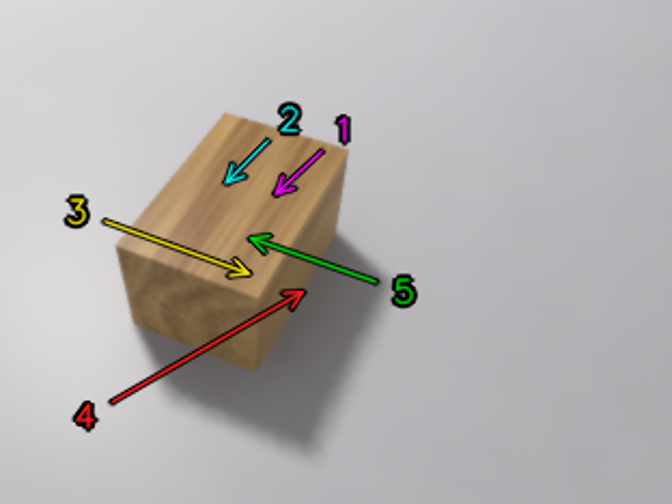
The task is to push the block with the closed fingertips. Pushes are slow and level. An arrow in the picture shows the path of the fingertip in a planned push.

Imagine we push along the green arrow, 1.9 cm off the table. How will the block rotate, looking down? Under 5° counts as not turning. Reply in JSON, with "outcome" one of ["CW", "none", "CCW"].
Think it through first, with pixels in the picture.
The push goes from (376, 281) to (251, 238).
In the picture, it goes mostly left.
The center of mass is at (240, 237).
The push's line passes through the center of mass.
Pushing left, through the center of mass, slides it with almost no turn.
Answer: {"outcome": "none"}
